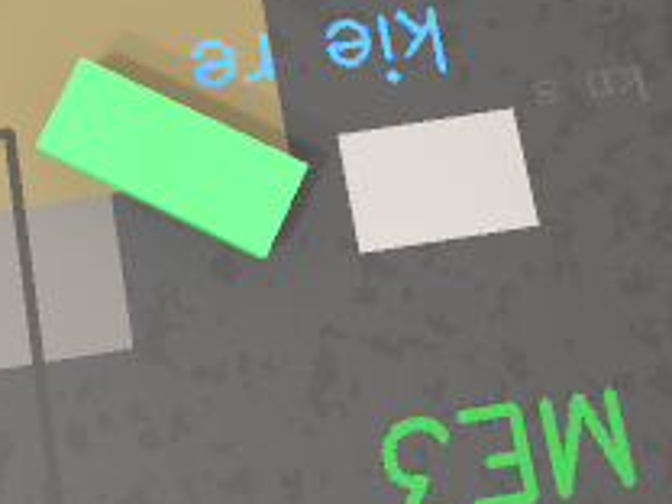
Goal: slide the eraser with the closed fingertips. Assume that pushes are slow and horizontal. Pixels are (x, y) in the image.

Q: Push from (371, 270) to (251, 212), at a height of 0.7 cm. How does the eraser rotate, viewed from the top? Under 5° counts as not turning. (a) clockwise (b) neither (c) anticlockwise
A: b
